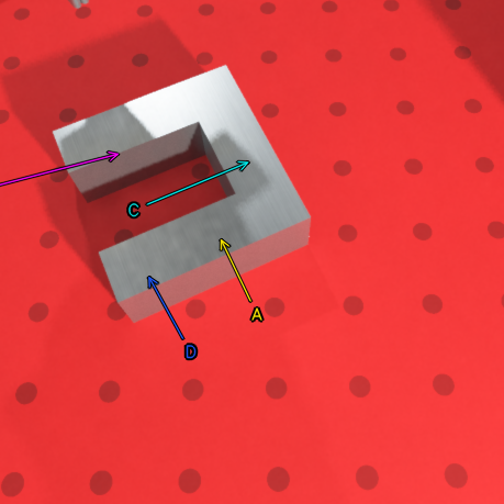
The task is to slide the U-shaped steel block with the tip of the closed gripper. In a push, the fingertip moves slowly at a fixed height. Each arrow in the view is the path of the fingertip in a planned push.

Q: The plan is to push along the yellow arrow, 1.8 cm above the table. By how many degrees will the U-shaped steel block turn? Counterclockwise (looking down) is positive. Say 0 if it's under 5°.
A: 0
